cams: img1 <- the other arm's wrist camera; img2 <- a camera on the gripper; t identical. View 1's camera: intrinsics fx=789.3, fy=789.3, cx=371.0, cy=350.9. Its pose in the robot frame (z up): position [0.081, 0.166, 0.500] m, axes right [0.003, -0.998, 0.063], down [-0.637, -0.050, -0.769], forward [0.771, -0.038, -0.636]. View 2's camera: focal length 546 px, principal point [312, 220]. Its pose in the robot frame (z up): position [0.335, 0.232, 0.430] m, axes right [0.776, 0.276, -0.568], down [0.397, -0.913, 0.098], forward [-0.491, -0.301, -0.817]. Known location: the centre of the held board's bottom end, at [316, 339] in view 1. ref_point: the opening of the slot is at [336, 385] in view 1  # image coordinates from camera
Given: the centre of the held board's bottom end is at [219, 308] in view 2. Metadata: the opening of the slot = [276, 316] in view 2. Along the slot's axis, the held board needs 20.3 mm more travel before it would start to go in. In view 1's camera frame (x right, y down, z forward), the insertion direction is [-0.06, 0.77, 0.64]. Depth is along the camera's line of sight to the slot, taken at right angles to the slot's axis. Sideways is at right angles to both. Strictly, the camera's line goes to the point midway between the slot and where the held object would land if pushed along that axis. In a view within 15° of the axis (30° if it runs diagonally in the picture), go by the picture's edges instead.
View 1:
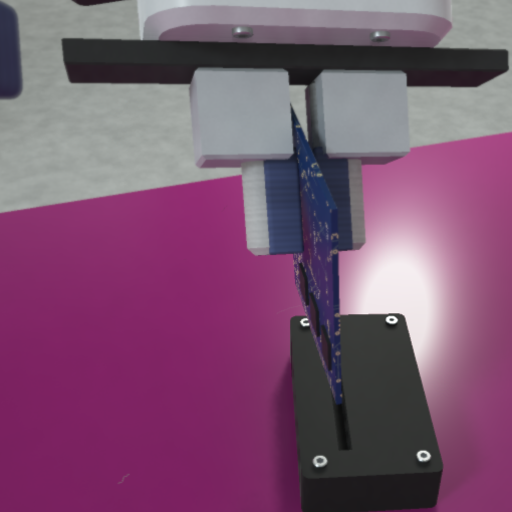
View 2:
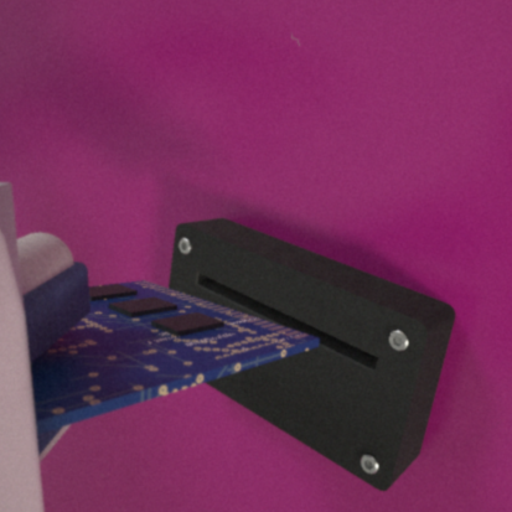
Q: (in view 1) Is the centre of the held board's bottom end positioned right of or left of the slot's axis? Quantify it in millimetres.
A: left, 6.8 mm
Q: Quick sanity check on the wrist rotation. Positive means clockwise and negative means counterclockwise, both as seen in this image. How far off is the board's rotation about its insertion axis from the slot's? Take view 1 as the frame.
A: -9.2°
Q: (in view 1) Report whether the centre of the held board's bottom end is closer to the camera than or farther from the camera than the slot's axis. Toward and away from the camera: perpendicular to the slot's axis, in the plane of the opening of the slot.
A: closer
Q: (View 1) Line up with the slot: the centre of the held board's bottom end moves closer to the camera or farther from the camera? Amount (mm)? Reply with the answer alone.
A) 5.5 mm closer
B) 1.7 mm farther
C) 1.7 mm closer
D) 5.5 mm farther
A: B
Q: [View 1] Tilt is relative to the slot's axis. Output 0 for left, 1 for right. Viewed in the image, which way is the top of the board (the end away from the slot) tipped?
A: 0
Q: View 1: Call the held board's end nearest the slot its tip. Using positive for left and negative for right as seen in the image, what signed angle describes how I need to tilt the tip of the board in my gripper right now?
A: 3.0°
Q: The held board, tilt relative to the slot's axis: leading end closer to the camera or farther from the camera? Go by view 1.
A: farther
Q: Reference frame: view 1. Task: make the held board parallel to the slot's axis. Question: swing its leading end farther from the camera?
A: no
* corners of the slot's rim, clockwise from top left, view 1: [324, 331], [334, 331], [350, 448], [340, 449]
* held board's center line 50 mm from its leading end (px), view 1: [309, 202]
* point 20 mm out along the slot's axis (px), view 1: [339, 337]
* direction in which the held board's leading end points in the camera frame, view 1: [-0.01, 0.71, 0.71]
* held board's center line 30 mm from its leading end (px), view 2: [87, 332]
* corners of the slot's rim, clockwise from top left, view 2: [197, 273], [376, 357], [373, 371], [196, 284]
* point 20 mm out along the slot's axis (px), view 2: [219, 339]
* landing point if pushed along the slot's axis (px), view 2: [278, 289]
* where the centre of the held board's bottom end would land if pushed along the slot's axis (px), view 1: [315, 388]
